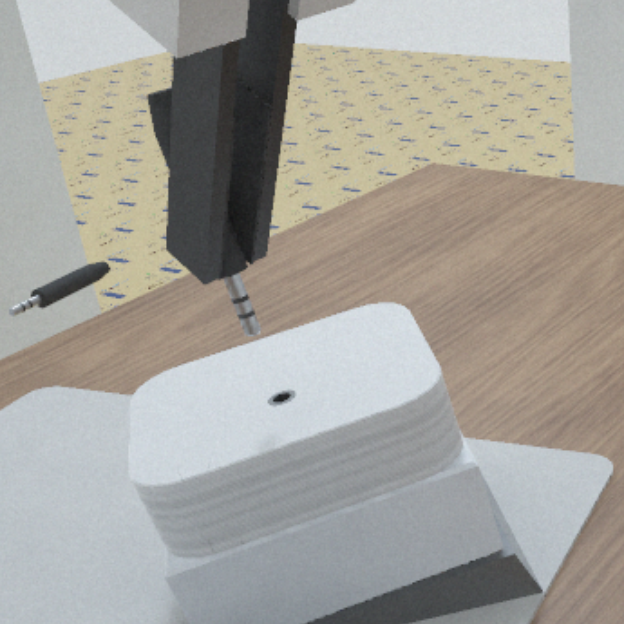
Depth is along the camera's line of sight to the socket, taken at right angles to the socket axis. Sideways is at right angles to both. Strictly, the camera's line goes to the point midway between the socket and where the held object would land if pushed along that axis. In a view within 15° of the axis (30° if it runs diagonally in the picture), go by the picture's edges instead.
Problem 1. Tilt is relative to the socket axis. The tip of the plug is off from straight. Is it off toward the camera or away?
toward

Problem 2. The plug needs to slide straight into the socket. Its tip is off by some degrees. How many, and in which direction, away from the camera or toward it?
6 degrees, toward the camera.

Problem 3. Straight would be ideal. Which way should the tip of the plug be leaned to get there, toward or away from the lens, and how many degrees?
Away from the lens, 6°

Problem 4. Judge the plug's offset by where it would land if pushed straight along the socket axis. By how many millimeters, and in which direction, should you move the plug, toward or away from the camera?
2 mm away from the camera

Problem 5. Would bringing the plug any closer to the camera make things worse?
Yes

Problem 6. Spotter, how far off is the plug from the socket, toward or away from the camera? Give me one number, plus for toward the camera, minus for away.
+2 mm
